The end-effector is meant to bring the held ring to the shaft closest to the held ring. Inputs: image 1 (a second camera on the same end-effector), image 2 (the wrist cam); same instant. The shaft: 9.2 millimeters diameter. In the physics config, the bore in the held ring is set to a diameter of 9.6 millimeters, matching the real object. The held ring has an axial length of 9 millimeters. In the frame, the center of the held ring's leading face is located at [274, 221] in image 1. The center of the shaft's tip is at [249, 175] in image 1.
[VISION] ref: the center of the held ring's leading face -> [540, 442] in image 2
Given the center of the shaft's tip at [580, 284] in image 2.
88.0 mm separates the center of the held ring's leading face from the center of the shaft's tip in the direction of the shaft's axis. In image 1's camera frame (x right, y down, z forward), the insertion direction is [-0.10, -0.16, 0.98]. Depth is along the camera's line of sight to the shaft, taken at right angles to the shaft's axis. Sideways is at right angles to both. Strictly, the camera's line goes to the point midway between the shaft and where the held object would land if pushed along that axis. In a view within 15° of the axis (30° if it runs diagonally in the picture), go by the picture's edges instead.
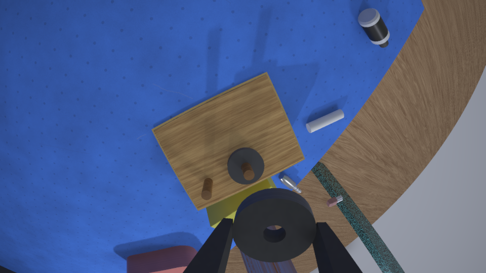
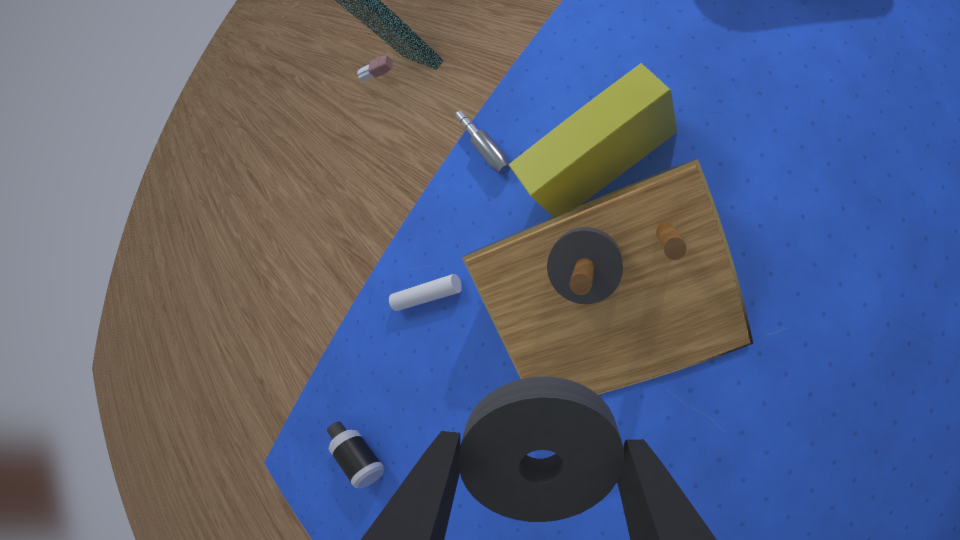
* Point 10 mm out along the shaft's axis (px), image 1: [250, 179]
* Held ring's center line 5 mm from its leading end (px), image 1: [274, 228]
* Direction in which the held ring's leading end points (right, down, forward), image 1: [0.11, -0.23, 0.97]
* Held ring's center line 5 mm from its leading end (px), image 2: [541, 455]
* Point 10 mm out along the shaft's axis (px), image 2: [578, 292]
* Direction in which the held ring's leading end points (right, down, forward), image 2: [0.11, -0.23, 0.97]
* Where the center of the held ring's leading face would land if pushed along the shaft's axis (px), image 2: [578, 303]
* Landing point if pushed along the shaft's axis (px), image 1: [249, 165]
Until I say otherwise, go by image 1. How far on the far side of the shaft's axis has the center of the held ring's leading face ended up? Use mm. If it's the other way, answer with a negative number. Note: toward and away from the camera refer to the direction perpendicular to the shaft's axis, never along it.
-7.8
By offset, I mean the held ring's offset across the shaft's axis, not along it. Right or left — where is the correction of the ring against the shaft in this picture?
Left
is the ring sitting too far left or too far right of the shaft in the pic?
too far right
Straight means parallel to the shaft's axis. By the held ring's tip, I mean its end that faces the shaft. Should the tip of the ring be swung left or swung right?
It should be swung left.
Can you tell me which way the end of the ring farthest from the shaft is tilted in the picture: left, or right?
Left
